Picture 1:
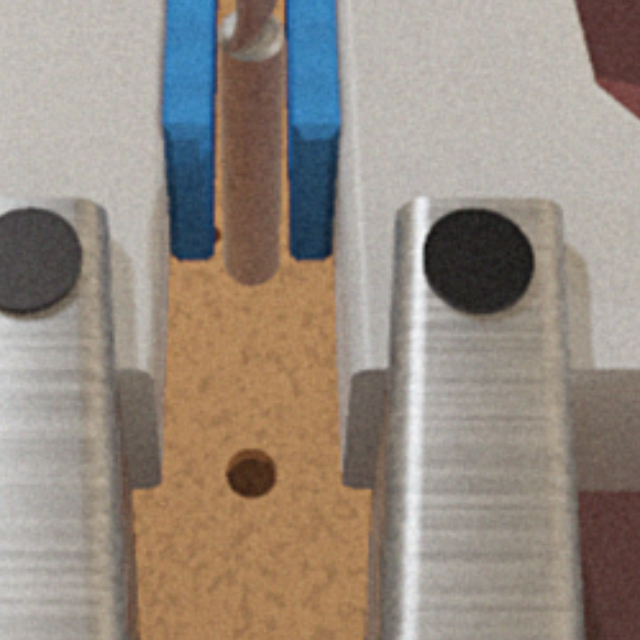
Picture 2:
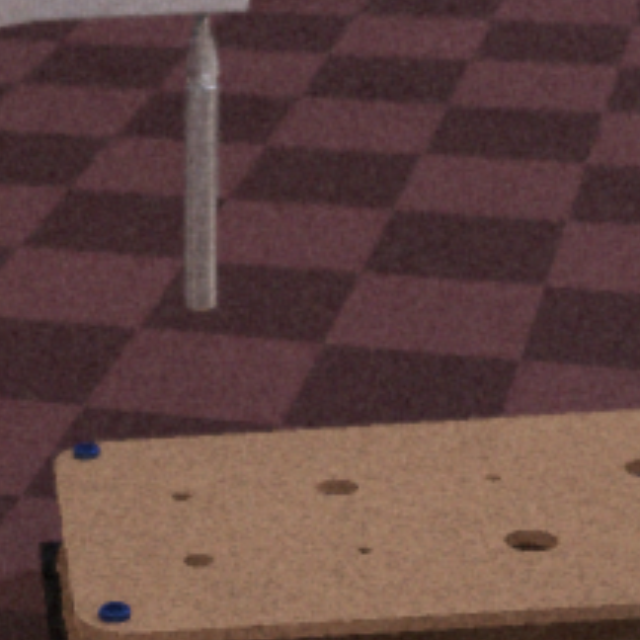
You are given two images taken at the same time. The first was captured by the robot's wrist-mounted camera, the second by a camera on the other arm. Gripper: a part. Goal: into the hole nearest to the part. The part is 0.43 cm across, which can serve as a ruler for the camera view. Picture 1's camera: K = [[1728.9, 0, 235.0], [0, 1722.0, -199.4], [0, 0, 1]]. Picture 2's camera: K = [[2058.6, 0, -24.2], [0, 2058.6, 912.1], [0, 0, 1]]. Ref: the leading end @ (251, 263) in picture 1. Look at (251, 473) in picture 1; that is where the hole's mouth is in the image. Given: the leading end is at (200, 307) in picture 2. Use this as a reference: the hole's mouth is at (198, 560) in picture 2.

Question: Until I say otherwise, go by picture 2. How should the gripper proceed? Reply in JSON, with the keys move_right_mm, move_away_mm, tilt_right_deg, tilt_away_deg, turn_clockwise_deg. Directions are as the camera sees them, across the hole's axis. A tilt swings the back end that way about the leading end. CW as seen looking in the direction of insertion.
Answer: {"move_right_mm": -0.1, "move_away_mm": 0.0, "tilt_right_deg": 0, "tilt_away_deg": 0, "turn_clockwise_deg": 0}
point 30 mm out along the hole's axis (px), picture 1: (252, 314)
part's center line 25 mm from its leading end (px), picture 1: (251, 70)
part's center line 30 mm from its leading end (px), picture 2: (201, 78)
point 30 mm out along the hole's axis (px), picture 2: (199, 362)
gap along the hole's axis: 37.8 mm
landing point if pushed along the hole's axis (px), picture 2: (199, 560)
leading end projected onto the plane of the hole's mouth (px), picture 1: (251, 472)
